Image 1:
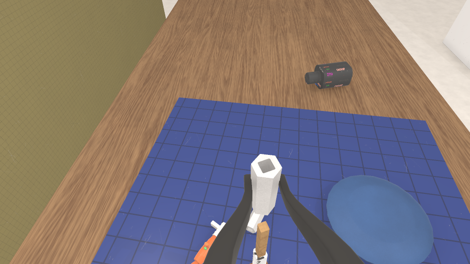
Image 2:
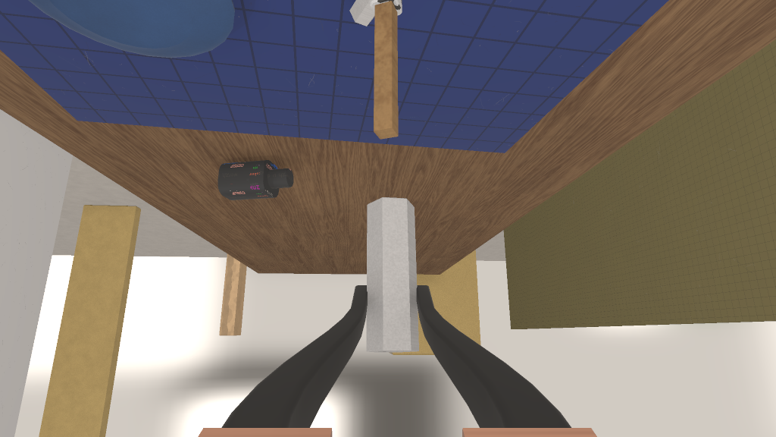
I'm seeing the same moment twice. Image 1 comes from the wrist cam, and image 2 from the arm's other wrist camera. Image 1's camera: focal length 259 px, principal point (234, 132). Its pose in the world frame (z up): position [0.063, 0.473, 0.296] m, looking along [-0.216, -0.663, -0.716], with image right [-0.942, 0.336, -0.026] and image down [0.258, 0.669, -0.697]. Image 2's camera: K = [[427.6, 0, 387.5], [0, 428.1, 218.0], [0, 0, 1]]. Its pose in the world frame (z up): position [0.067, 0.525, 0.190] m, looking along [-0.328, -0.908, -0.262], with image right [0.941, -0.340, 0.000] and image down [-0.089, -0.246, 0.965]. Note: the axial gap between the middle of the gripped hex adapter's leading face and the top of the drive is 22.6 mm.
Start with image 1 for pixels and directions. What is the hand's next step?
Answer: Swing the gripped hex adapter's rear end 4.2° further from the camera, pivoting on its leading end. Move the gripped hex adapter 0.22 cm to the right and 0.36 cm nearer to the camera. Then push it straight on.
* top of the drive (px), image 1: (263, 226)
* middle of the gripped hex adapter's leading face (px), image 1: (262, 204)
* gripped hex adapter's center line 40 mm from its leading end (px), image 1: (265, 169)
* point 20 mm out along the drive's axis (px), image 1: (265, 212)
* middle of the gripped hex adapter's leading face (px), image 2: (390, 205)
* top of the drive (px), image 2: (386, 133)
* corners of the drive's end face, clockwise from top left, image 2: (373, 130), (392, 127), (398, 136), (380, 139)
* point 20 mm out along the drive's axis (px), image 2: (385, 193)
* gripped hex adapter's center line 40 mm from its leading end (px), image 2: (392, 337)
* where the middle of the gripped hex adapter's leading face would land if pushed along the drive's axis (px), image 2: (390, 139)
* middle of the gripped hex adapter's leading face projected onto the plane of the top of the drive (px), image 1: (260, 221)
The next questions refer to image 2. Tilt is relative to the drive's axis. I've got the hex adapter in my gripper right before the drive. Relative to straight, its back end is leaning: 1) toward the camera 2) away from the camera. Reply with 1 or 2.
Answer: 1
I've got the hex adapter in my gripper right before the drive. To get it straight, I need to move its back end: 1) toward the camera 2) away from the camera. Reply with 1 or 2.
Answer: 2
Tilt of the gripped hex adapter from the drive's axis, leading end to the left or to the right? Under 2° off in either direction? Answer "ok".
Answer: ok
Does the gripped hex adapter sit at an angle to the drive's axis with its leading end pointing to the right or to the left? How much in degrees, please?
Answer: left, 0.6°
